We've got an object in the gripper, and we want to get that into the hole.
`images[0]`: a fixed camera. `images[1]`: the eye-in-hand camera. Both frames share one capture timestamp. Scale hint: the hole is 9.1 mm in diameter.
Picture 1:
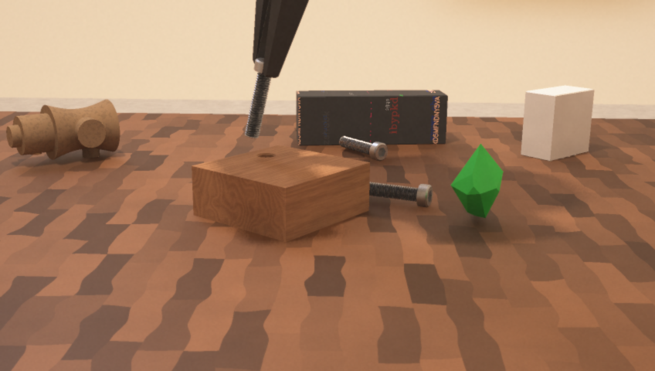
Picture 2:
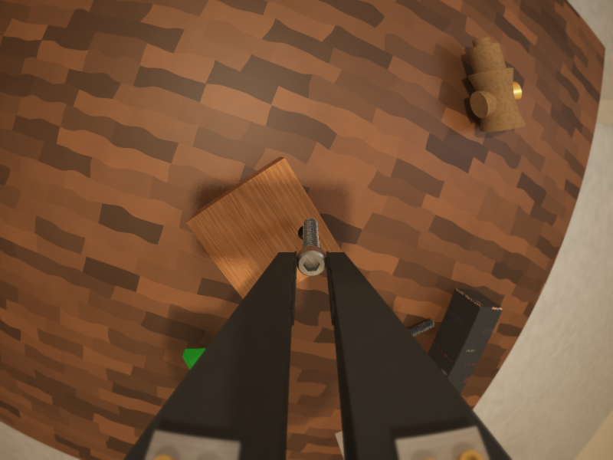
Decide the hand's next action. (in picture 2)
Swing the object's rear end 10° right and 10° up in the image, pivoting on its tip. Move the object 8 mm down in the image. Then slide it straight in.

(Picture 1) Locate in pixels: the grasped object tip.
(251,135)

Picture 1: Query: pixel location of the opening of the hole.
(266,155)

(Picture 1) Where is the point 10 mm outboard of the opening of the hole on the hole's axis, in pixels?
(265,137)

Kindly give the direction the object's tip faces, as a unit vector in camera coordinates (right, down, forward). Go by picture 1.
[-0.23, 0.90, 0.36]

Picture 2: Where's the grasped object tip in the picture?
(310,224)

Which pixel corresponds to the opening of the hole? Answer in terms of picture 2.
(306,233)

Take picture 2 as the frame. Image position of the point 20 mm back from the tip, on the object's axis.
(310,241)

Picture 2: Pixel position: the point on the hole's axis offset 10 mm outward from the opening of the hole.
(309,238)

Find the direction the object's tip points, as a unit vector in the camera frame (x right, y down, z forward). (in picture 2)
[0.00, -0.41, 0.91]

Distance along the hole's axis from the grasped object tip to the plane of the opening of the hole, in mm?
11 mm

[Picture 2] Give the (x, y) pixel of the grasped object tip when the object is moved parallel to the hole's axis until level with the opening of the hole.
(306,219)

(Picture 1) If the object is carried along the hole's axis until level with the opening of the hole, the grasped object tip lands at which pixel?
(251,156)
